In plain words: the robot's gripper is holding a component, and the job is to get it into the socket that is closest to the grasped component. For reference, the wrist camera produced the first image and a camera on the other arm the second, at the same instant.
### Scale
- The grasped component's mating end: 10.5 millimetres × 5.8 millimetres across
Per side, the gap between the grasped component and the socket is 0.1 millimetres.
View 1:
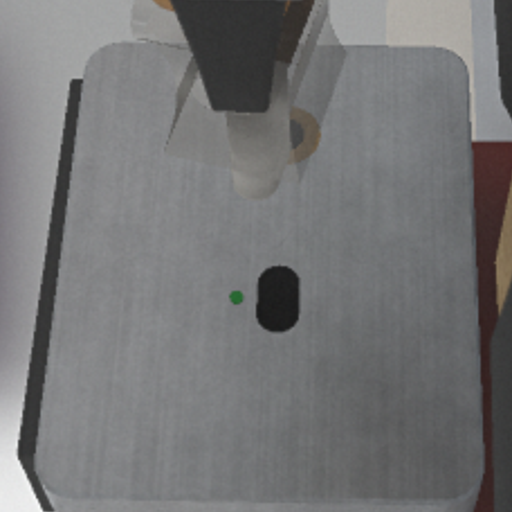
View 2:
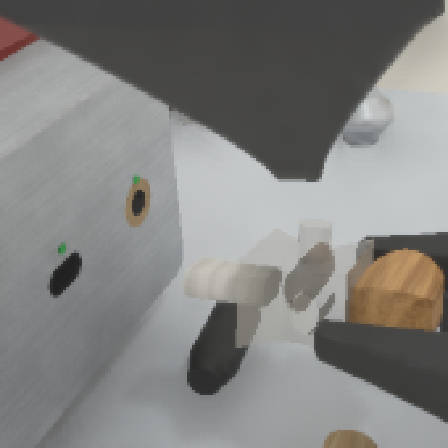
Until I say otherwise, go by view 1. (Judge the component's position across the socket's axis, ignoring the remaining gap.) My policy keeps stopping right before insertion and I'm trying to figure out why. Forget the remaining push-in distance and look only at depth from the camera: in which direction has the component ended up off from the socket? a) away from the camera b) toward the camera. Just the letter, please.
a
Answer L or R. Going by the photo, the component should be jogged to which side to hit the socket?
R
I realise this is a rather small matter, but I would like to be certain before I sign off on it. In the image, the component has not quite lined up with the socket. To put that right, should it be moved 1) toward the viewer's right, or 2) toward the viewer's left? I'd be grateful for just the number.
1
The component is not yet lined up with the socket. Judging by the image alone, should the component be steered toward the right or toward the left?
Toward the right
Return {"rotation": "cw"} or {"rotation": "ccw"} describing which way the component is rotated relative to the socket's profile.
{"rotation": "cw"}
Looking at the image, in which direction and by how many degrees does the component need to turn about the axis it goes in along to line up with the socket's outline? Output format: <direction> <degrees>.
counterclockwise 15
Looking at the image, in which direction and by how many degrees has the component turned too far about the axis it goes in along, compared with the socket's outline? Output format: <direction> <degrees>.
clockwise 15
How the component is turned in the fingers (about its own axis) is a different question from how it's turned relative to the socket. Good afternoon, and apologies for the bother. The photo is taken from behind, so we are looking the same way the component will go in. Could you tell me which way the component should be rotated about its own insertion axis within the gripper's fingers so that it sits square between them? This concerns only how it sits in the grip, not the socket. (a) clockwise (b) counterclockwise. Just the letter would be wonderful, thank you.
b
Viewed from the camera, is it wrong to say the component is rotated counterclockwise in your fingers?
Yes
